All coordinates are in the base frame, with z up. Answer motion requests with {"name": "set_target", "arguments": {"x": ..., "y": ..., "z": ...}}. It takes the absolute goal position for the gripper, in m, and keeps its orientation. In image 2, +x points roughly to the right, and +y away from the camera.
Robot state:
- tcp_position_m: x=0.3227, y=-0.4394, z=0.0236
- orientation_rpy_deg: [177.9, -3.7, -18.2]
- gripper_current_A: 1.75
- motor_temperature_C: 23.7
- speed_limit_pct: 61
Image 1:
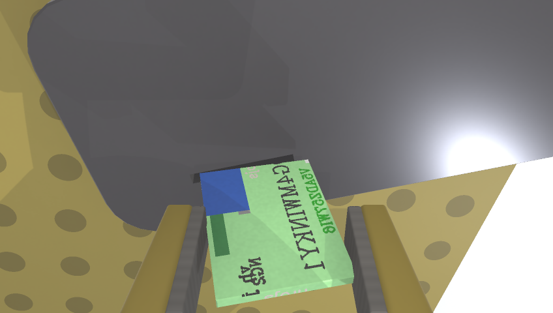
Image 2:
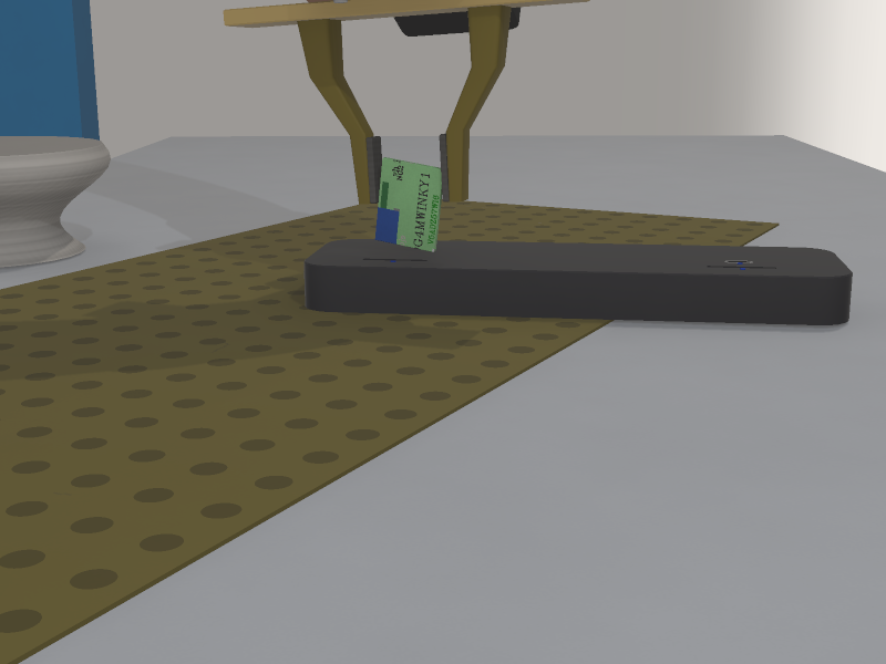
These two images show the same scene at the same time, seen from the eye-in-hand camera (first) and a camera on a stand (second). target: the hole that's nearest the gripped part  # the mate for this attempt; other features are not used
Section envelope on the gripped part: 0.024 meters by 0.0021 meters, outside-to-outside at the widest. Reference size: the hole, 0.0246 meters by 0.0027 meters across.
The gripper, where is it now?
x=0.3227, y=-0.4394, z=0.0236
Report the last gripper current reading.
1.75 A
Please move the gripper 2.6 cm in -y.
{"name": "set_target", "arguments": {"x": 0.3227, "y": -0.4654, "z": 0.0236}}
